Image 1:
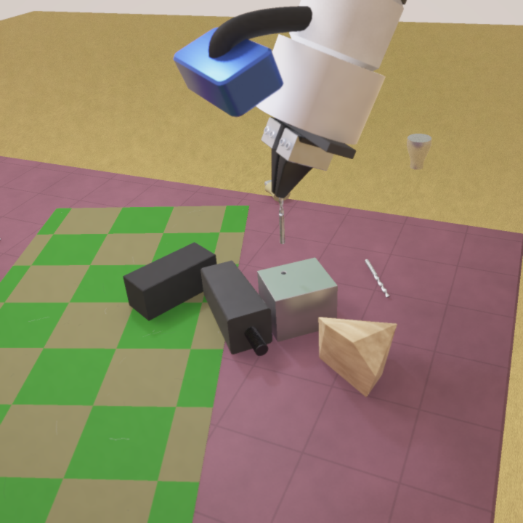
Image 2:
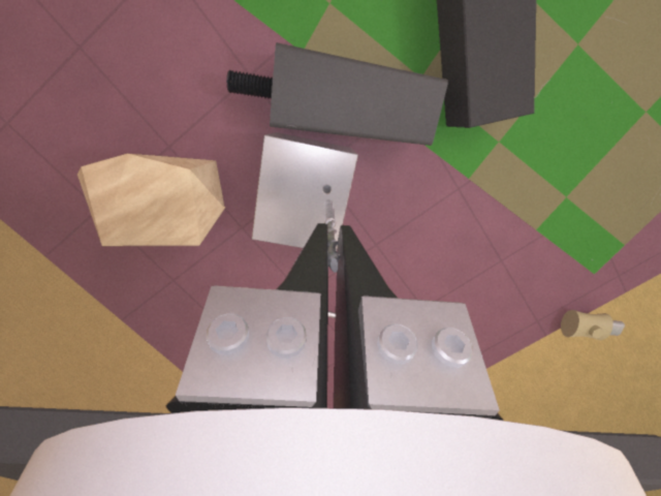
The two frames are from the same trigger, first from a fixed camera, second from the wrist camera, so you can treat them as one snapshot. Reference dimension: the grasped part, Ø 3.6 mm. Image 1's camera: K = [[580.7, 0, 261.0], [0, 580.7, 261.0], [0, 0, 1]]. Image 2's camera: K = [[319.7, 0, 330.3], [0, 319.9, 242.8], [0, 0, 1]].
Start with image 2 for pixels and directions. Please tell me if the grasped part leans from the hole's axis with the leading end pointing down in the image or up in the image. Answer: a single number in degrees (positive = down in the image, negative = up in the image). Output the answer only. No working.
0

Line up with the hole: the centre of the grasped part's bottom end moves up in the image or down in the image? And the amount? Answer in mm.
up, 0.1 mm

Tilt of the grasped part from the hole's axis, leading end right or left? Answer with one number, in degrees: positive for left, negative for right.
0
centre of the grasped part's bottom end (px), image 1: [282, 243]
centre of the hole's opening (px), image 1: [283, 272]
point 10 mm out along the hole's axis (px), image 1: [283, 261]
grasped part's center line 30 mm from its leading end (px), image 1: [281, 206]
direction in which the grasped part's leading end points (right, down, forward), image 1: [0.05, 0.83, 0.55]
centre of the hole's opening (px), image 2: [326, 189]
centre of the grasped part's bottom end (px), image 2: [328, 204]
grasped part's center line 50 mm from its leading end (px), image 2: [333, 257]
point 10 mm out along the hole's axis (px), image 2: [327, 194]
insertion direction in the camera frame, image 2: [-0.03, -0.36, 0.93]
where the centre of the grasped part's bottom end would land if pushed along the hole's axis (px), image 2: [326, 189]
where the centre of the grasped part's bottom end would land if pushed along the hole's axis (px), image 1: [283, 272]
